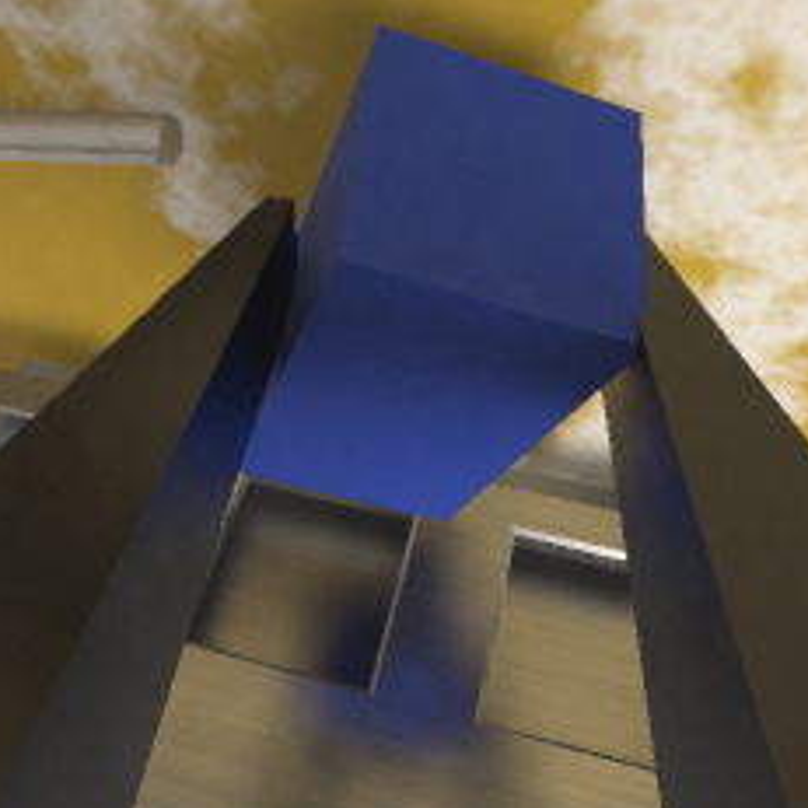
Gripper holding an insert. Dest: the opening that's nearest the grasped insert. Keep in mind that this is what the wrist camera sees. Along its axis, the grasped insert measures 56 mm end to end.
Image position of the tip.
(358, 399)

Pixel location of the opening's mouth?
(301, 569)

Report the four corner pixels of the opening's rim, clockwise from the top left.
(244, 467), (416, 508), (368, 688), (175, 635)

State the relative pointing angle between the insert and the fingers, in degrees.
66°

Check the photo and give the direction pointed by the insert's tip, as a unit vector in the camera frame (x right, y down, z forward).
[-0.29, 0.47, 0.83]

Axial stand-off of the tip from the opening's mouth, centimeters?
3.95 cm

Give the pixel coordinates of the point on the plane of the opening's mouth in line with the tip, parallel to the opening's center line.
(361, 518)

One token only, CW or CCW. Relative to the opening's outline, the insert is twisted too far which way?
CCW

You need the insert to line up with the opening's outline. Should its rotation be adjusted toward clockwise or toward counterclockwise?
It should be adjusted toward clockwise.

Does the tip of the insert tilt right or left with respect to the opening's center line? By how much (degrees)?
Left, 16°

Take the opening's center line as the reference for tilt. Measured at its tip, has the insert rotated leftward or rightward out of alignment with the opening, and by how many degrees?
Leftward, 16°

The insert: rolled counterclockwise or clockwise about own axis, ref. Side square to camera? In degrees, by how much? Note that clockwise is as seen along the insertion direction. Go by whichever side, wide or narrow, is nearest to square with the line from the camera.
Counterclockwise, 22°

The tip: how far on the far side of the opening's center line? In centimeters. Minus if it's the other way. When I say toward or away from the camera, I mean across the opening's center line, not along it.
0.89

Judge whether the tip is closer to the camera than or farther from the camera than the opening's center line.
Farther

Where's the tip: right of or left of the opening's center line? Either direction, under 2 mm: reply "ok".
Right

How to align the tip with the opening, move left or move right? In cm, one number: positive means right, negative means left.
-1.18

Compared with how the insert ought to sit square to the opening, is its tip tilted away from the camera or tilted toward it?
Away from the camera
